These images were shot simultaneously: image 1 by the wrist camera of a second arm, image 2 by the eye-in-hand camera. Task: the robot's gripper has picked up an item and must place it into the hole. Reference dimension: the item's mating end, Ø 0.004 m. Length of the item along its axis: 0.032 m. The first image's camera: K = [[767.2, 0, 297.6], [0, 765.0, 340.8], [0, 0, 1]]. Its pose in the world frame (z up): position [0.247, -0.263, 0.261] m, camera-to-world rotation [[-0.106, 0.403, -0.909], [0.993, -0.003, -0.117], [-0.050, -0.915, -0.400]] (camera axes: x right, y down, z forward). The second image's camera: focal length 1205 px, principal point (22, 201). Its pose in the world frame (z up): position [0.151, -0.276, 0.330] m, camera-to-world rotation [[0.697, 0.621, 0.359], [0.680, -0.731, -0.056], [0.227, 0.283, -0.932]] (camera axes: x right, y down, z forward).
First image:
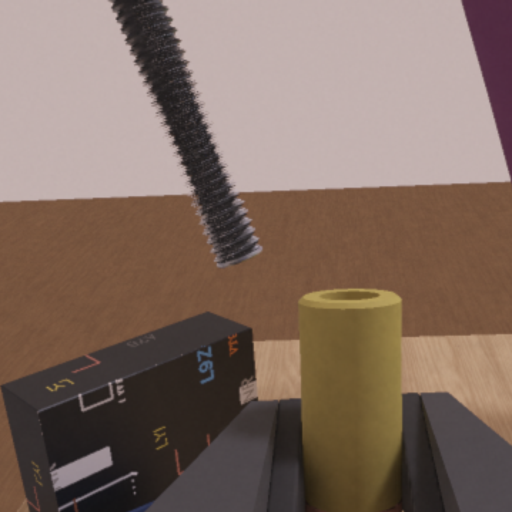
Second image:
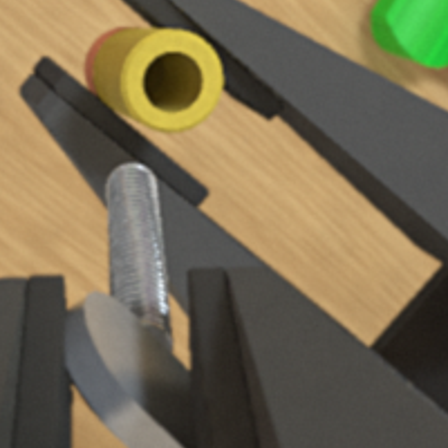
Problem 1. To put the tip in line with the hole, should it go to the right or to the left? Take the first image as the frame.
right
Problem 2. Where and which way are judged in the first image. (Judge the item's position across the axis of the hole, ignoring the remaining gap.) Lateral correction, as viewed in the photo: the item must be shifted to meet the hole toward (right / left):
Right
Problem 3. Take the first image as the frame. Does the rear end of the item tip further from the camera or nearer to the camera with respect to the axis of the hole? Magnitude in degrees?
5° nearer
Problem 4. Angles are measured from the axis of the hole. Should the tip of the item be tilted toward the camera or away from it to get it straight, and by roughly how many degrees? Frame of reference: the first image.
Toward the camera, 5°
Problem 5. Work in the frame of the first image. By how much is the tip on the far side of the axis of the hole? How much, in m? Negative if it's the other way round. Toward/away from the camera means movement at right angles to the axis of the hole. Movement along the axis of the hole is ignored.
-0.002
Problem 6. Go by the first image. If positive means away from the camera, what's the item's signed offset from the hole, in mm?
-2 mm
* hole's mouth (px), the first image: (349, 295)
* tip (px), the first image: (240, 259)
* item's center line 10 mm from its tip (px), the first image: (191, 136)
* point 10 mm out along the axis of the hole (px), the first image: (347, 170)
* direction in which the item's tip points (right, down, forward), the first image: [0.35, 0.90, 0.27]
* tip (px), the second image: (131, 185)
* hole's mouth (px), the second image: (172, 82)
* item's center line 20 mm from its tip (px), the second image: (140, 321)
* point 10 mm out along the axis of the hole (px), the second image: (200, 89)
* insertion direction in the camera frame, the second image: [-0.08, -0.15, 0.99]
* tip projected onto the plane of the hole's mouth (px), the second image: (124, 179)
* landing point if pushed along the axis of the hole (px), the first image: (242, 301)
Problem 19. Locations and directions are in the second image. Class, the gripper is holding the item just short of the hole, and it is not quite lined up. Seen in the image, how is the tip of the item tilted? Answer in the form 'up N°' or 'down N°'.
up 18°
